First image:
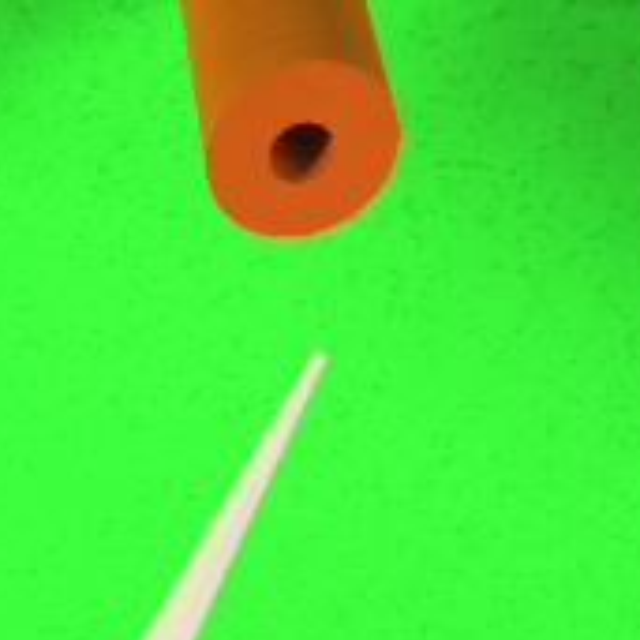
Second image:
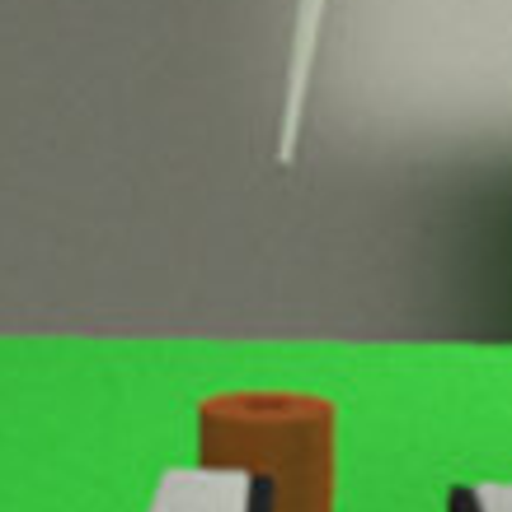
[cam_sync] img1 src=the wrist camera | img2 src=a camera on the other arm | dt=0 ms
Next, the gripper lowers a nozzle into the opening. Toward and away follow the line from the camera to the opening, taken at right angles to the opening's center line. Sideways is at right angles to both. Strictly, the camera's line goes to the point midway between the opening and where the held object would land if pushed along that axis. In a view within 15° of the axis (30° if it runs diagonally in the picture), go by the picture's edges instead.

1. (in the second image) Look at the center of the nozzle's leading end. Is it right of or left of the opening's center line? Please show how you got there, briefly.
Tip at (283,165), opening at (267,405)
Gap along the axis ≈ 33.8 mm
Pushed straight in, it lands at (280,403)
Its miss has a component of 13.2 px right
Scale that way ≈ 7.1 px/mm
Offset = 13.2 / 7.1 = 1.9 mm
=> right
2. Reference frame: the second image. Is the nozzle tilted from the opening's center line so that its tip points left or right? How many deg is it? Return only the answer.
left, 8°
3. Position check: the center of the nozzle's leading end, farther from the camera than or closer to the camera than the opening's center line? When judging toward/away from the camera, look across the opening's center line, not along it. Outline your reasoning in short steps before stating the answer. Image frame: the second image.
The second image: tip at (283,165), opening at (267,405)
The first image: tip at (319,355), opening at (301,153)
Let g be the gap along the axis, d the offset away from the second image's camera, and s the offset to the right in the second image
s ≈ 1.9 mm
In the second image it looks 33.2 mm out along the axis: 0.97 g + 0.22 d = 33.2
In the first image it looks -2.1 mm across the axis (right is positive): -0.88 d - 0.48 s = -2.1
Solving: g = 33.9 mm, d = 1.4 mm
=> farther
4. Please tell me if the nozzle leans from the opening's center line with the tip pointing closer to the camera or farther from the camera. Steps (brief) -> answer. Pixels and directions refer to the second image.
If it were straight, the nozzle would be seen about 85° from end-on
It's seen about 118° from end-on
Its rear end leans 118 - 85 = 33° farther from the camera, so its tip points closer to the camera
=> closer
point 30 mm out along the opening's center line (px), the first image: (339,331)
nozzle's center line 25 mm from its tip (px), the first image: (200,579)
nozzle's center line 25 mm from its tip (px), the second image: (308,13)
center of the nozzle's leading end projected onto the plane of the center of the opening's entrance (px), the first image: (279,151)
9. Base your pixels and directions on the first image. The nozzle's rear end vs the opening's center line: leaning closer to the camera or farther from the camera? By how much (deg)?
farther, 10°
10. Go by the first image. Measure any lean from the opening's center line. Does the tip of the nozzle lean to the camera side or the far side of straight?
It leans to the camera side, by 10°.
